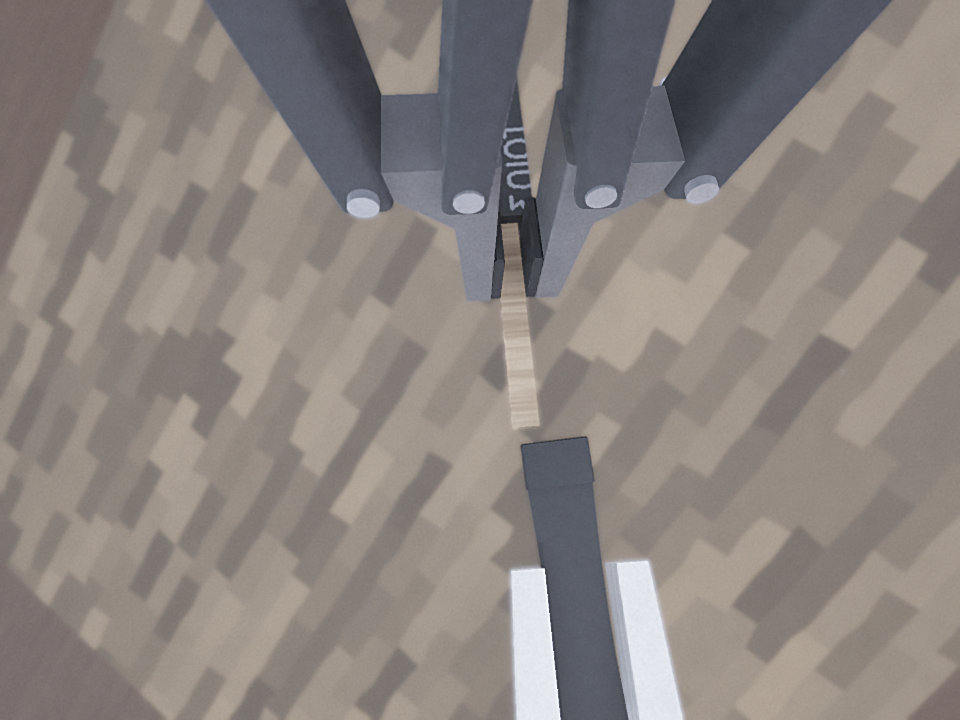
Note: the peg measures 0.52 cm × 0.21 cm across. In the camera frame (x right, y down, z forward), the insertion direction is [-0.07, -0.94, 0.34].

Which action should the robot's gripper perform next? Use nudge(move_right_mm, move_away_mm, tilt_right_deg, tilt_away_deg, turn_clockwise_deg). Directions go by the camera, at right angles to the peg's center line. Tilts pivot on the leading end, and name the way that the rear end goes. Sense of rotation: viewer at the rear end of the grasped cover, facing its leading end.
nudge(-4.8, 1.6, -2, -11, 6)
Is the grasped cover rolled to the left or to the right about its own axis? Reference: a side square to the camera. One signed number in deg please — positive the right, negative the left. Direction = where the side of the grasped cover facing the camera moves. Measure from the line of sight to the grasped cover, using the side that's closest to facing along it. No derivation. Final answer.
2
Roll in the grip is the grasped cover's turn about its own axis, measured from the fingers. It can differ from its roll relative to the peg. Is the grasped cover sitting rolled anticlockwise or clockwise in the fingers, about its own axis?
anticlockwise
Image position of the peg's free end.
(526, 427)
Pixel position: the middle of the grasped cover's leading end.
(552, 439)
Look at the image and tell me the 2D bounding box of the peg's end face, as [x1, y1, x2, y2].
[512, 425, 540, 430]
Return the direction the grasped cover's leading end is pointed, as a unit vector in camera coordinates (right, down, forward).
[-0.12, -0.98, 0.17]
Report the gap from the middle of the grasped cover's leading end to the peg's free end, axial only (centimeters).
0.3 cm
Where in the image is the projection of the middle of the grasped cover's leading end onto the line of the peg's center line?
(527, 443)
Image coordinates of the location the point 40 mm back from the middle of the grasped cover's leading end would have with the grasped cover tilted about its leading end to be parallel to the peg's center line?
(582, 686)
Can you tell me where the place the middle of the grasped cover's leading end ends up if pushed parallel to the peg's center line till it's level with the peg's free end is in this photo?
(550, 423)
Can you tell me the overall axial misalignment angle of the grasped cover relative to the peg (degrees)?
11°
